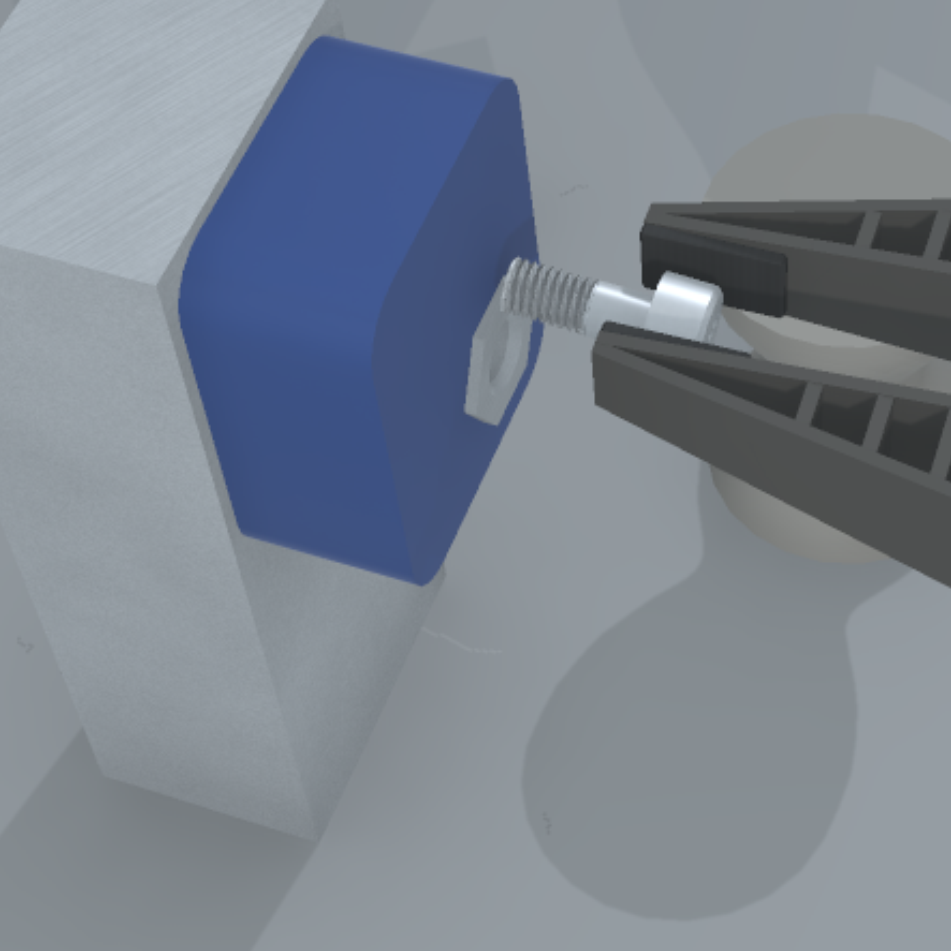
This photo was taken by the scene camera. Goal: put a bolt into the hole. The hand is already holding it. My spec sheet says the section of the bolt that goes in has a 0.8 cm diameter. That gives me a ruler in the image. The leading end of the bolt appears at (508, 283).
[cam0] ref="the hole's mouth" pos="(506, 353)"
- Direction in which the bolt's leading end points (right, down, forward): [-0.95, -0.28, 0.14]
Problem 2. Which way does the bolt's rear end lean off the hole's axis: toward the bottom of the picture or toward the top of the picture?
Down
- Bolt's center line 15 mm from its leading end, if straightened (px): (612, 309)
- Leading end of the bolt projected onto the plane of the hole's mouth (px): (499, 281)
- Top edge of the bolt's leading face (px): (516, 256)
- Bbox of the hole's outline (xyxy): [493, 320, 518, 385]
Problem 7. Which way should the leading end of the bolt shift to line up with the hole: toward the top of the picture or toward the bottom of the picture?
Down
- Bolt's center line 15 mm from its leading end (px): (614, 314)
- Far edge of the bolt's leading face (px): (513, 285)
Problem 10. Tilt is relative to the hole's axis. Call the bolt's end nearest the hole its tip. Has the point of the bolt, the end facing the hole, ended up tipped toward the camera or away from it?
Toward the camera
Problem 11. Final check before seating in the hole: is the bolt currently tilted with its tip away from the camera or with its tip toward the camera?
It is tilted with its tip 7° toward the camera.
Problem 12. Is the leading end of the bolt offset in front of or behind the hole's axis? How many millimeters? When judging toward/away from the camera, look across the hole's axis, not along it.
11 mm in front
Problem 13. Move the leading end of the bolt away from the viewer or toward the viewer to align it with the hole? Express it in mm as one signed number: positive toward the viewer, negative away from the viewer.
-11
